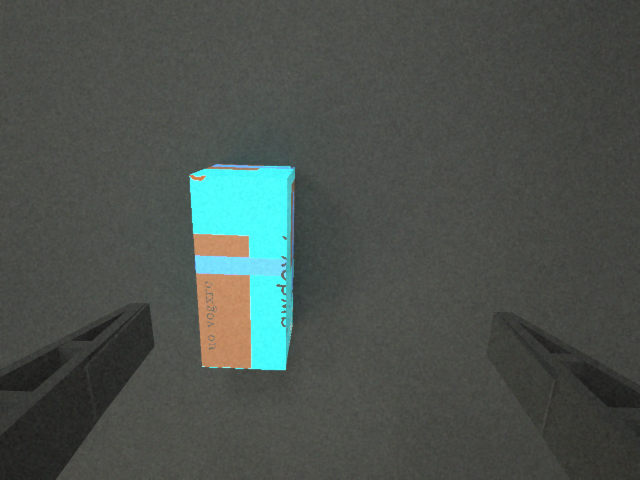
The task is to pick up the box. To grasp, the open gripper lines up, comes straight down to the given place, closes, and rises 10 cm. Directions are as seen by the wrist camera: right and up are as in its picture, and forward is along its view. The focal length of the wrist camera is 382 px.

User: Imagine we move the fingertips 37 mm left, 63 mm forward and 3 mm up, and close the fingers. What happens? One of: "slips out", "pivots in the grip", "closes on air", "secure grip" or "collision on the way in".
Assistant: closes on air

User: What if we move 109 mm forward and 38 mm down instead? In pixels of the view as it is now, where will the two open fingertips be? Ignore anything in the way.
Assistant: (235, 348) and (405, 352)

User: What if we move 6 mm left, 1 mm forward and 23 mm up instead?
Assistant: (134, 244) and (468, 252)

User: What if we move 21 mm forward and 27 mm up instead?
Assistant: (179, 233) and (462, 240)

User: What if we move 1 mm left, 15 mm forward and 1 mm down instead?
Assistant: (168, 317) and (465, 325)
